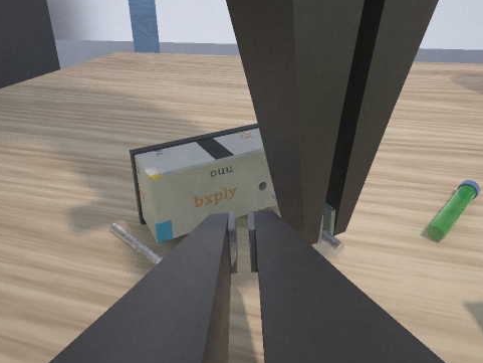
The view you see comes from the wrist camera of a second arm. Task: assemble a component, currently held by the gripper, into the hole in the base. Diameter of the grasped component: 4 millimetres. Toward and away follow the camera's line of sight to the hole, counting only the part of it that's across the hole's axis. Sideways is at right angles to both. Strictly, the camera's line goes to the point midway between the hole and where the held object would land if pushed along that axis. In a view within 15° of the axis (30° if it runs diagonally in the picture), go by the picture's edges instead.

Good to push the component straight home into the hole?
Yes. It's lined up and straight, so push it straight in.
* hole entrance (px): (262, 186)
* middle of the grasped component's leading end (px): (273, 194)
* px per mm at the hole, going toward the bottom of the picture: 2.0
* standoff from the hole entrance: 9.8 mm
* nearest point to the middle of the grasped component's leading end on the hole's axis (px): (273, 194)
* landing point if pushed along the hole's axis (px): (263, 185)
